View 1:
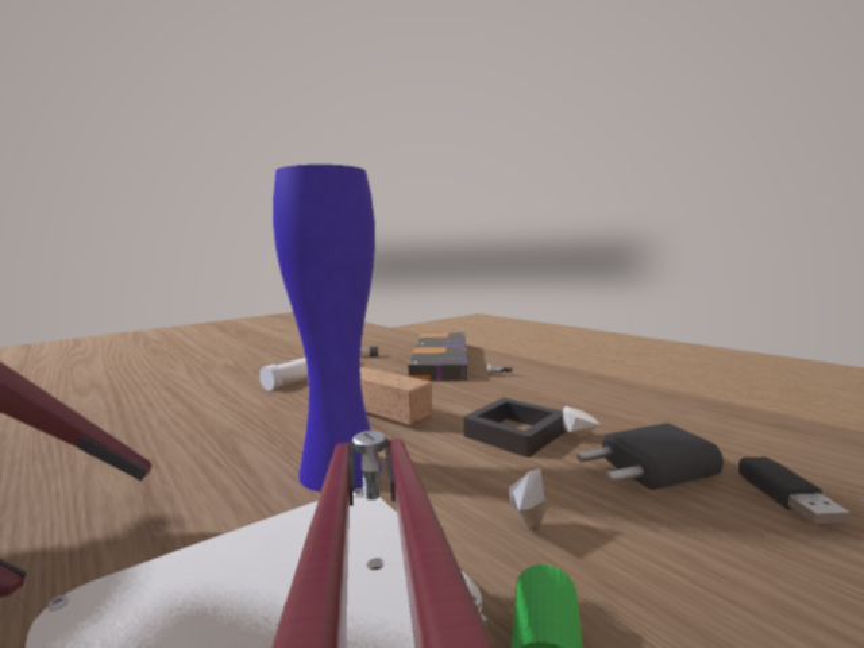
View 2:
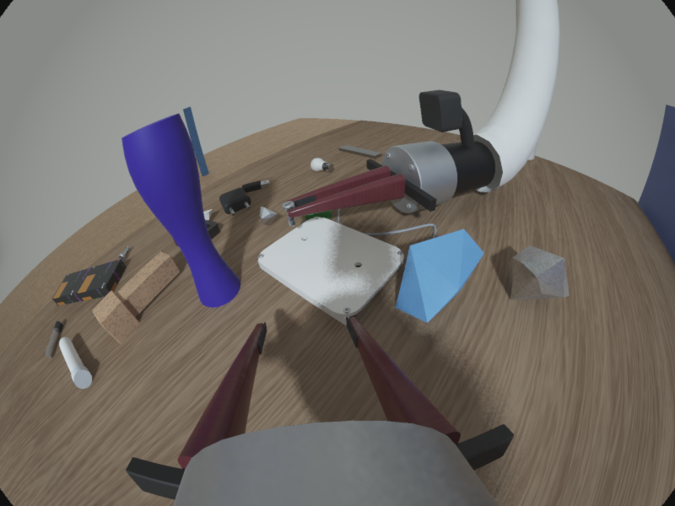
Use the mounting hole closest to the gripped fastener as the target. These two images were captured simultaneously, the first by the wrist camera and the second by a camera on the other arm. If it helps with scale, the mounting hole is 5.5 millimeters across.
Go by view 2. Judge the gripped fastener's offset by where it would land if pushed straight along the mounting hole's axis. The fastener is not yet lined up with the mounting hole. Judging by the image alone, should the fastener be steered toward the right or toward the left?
Toward the right

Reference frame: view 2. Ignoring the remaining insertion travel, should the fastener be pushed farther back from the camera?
Yes.
